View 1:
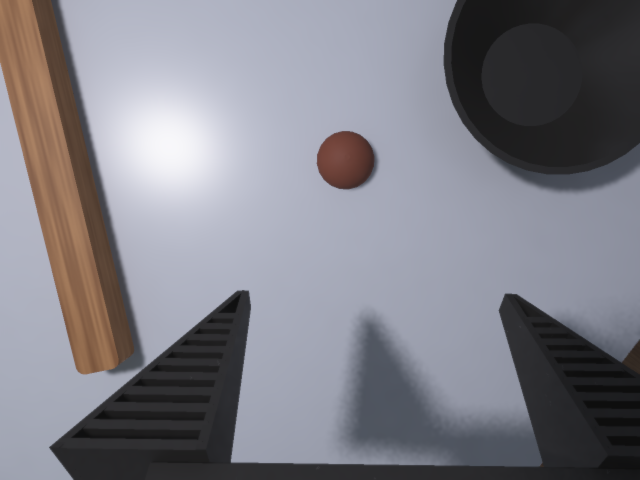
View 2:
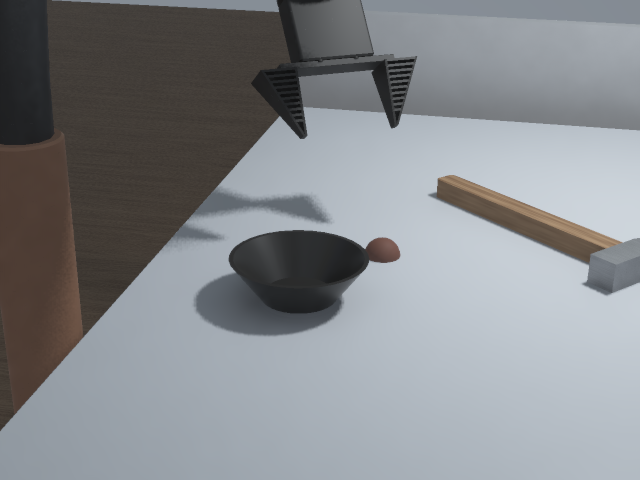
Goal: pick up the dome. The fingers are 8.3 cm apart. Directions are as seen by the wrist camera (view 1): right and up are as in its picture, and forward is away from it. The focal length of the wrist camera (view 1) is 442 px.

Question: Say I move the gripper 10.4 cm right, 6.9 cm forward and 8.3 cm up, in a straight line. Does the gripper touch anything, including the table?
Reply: Yes
